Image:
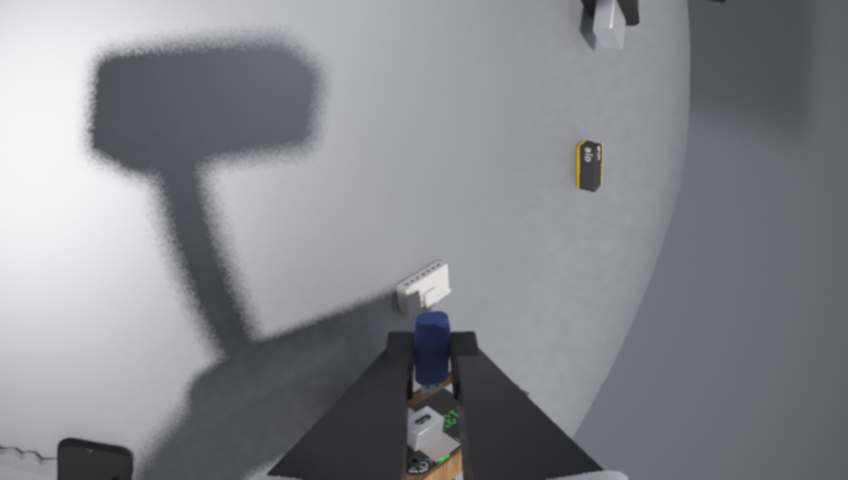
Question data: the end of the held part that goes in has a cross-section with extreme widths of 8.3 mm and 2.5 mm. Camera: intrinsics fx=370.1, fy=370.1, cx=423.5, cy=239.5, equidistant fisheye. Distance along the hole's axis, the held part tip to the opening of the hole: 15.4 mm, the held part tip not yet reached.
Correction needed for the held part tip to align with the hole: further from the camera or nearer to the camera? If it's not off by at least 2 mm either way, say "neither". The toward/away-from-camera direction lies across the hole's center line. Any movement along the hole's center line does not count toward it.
neither
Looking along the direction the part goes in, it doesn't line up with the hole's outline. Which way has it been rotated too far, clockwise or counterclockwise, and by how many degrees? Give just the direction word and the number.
clockwise 30
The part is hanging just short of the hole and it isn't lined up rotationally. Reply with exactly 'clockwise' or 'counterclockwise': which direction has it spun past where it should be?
clockwise
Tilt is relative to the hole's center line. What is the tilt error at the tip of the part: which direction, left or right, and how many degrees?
Right, 6°
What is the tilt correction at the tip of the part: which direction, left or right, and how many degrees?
Left, 6°
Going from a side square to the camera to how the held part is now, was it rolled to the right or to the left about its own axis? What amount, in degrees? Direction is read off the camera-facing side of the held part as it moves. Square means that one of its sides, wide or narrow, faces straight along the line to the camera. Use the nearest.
17° right
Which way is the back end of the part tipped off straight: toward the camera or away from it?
The back end is tipped toward the camera.
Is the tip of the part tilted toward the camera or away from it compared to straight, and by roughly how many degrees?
Away from the camera, 7°
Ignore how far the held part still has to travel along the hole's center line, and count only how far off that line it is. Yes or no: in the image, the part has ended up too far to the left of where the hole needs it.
No
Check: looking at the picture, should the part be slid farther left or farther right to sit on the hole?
Farther left
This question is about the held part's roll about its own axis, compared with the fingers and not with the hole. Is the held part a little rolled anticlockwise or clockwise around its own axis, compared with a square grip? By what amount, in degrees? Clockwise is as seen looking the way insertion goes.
16° anticlockwise
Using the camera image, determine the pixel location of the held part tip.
(431, 390)
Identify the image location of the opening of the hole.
(422, 419)
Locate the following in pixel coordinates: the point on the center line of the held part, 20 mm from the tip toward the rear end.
(431, 352)
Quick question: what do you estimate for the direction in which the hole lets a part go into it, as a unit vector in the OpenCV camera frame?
[-0.11, 0.95, 0.27]
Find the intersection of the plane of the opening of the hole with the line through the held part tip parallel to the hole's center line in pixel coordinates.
(426, 417)
